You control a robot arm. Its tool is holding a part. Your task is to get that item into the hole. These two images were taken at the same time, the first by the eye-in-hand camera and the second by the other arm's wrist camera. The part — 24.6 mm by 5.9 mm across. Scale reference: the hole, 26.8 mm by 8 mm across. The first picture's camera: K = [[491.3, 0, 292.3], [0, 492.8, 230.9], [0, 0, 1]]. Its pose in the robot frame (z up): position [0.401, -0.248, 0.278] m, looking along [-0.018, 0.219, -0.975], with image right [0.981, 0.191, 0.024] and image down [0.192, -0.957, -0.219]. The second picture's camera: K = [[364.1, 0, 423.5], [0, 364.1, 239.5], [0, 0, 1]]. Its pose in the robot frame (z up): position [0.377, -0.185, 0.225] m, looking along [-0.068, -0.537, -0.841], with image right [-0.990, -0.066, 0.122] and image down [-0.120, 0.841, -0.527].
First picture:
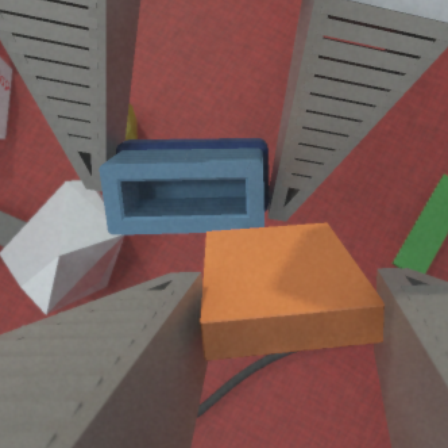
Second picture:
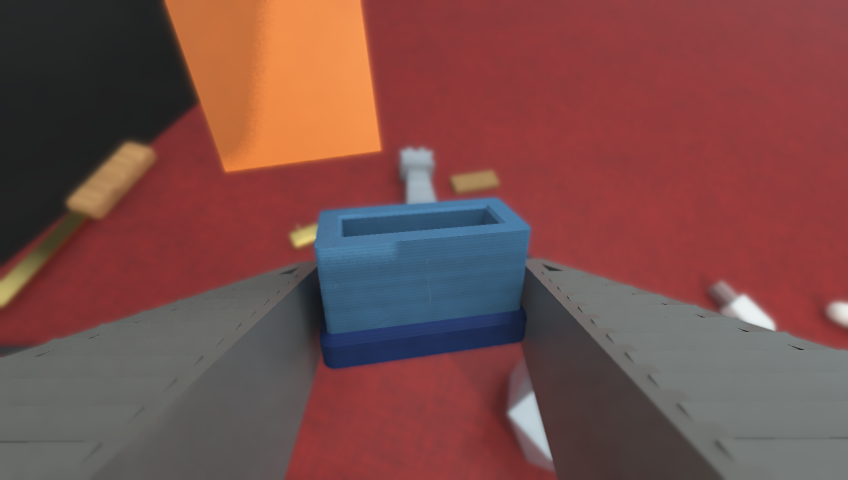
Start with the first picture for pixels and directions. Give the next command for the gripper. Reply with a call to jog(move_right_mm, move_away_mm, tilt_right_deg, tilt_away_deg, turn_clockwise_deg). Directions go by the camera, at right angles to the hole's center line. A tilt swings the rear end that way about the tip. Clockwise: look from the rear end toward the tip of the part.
jog(-19.0, -1.8, -4, 3, 1)
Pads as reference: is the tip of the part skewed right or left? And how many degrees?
9° left
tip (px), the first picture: [268, 240]
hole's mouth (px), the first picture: [184, 198]
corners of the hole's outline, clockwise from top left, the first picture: [119, 182], [245, 179], [246, 215], [124, 217]
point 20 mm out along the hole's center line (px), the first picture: [168, 229]
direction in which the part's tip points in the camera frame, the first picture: [-0.14, -0.31, 0.94]
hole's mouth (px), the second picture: [419, 219]
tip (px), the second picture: [307, 157]
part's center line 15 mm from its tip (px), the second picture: [283, 58]
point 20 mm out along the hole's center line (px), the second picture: [418, 95]
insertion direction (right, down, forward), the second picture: [0.01, 0.90, 0.44]
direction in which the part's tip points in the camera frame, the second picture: [0.08, 0.88, 0.48]
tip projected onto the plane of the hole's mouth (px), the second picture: [315, 213]
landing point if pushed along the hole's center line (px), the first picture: [267, 224]
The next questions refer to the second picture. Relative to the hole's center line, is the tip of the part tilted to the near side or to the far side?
far side
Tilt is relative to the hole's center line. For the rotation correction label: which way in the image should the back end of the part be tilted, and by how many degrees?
Right, 5°
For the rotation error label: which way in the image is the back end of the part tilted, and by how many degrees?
Left, 5°
